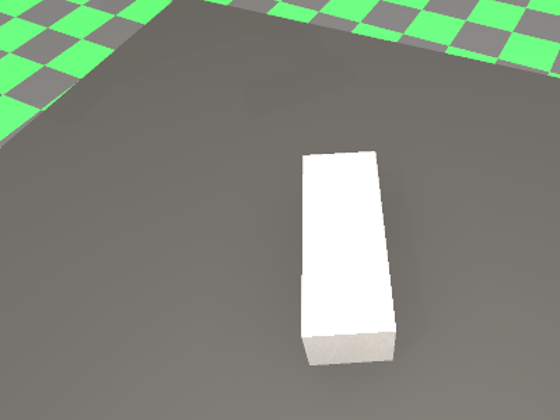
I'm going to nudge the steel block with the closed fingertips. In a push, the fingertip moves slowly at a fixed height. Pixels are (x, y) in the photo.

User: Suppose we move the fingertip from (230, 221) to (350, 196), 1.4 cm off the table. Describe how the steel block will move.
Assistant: It slides, and turns clockwise by about 30° (seen from above).
